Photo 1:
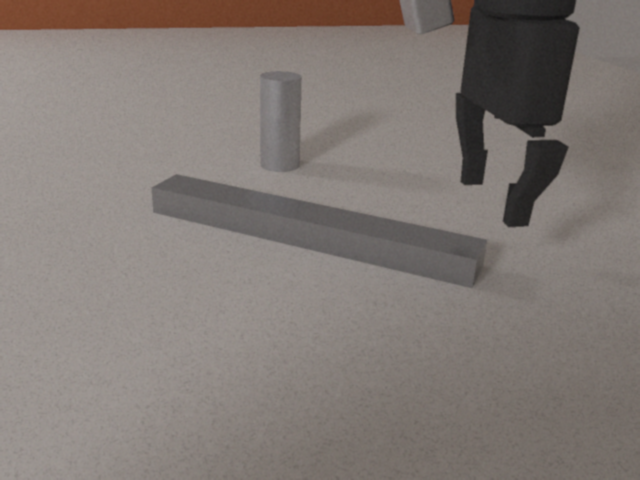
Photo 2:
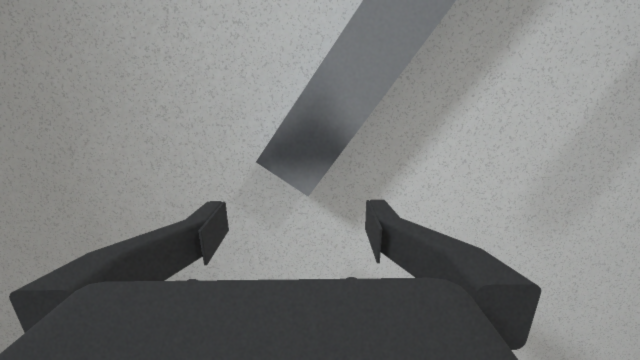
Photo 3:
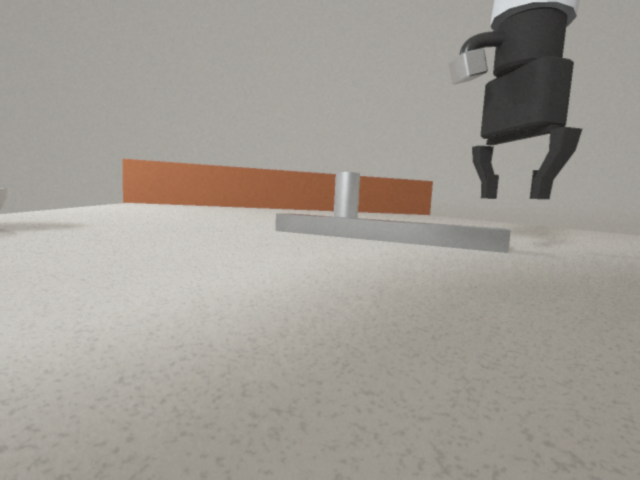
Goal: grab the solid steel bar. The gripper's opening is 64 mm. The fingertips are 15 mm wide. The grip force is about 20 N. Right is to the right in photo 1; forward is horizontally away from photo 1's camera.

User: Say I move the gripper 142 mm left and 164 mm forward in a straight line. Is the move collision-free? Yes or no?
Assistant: No
